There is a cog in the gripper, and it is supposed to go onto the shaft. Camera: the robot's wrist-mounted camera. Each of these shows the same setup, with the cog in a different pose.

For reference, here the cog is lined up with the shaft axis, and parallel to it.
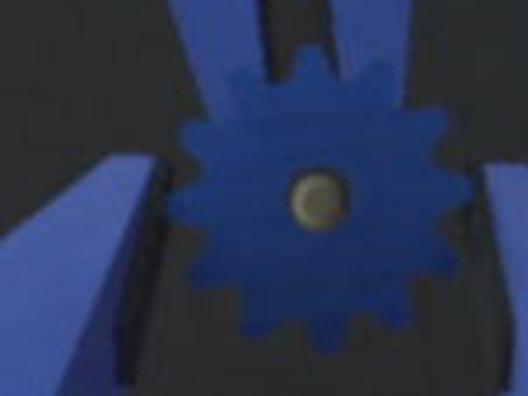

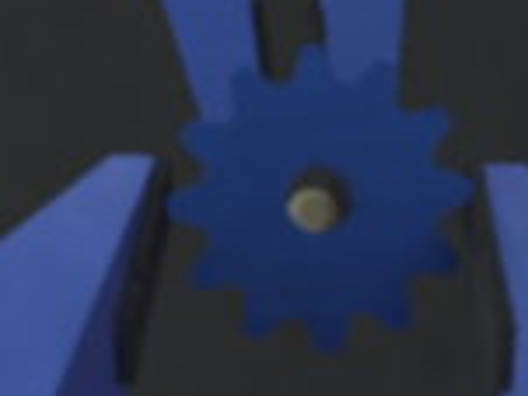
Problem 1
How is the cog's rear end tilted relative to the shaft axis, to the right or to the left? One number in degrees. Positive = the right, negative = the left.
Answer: 2

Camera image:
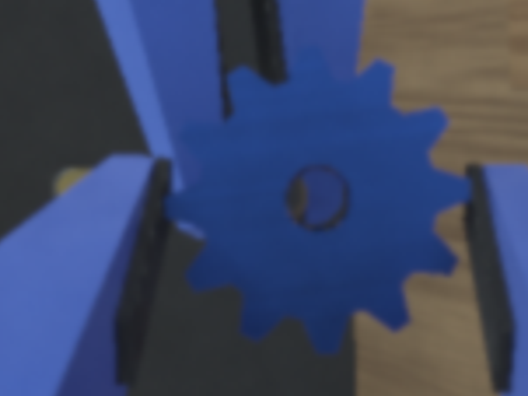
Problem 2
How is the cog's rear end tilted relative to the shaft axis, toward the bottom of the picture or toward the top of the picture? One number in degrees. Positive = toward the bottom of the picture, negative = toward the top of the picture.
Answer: -1

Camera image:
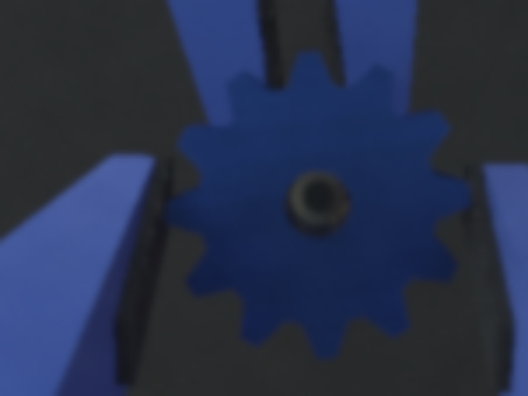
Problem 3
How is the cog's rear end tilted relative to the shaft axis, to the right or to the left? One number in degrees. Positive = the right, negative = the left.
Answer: 1

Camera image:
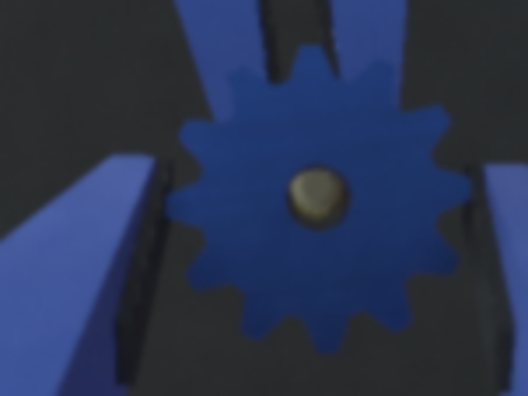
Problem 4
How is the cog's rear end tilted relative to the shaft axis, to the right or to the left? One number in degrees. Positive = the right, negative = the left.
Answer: 1

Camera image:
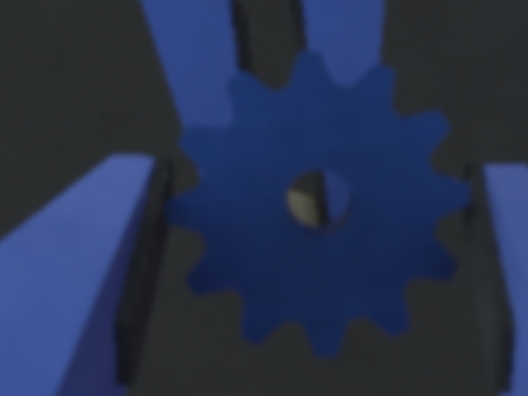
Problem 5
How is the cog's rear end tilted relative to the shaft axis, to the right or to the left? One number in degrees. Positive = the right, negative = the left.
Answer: 0

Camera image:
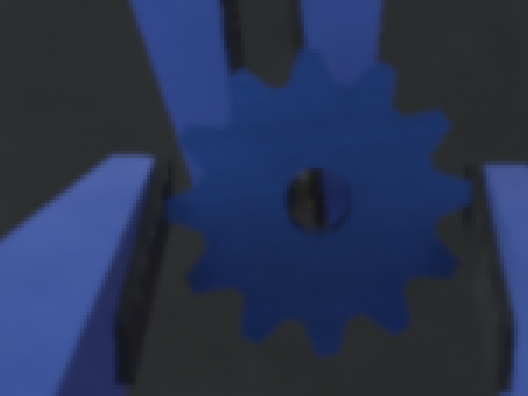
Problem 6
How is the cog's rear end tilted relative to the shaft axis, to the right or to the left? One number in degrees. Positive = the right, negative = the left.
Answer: 0
